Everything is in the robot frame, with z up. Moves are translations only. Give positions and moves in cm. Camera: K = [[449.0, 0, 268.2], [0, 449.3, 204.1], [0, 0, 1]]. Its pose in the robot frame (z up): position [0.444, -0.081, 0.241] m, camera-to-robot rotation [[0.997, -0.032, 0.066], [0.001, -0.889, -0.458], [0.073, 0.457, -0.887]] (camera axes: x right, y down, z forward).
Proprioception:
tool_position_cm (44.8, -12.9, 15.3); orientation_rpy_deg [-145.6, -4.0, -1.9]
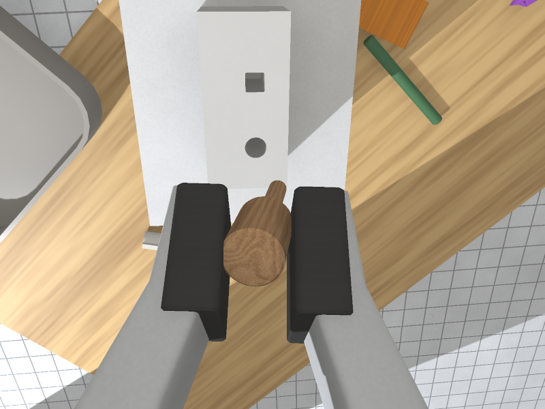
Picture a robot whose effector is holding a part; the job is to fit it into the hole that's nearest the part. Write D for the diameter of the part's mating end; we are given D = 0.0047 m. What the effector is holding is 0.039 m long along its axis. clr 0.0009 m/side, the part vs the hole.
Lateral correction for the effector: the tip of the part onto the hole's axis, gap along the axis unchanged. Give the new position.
(44.3, -12.5, 15.3)

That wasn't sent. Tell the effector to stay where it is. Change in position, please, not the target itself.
(0.0, 0.0, 0.0)
